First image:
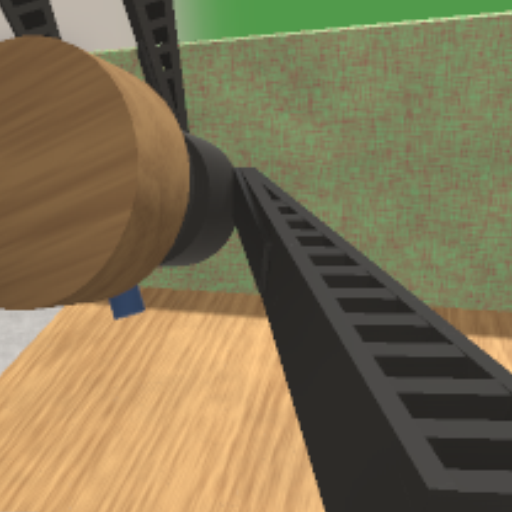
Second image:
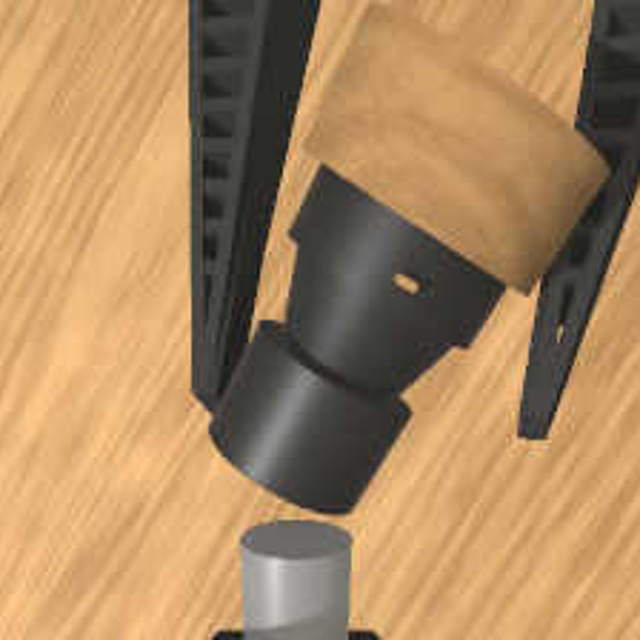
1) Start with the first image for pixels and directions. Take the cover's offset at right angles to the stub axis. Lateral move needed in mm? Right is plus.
-7 mm
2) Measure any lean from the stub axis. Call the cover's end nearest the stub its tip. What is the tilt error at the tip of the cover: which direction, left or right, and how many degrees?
Right, 28°
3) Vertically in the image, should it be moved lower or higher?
Higher
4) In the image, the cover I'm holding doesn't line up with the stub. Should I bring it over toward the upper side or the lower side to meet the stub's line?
upper
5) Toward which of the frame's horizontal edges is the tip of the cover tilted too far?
Toward the top edge
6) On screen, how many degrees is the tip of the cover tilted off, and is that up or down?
5°, up
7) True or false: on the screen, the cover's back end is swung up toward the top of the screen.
False
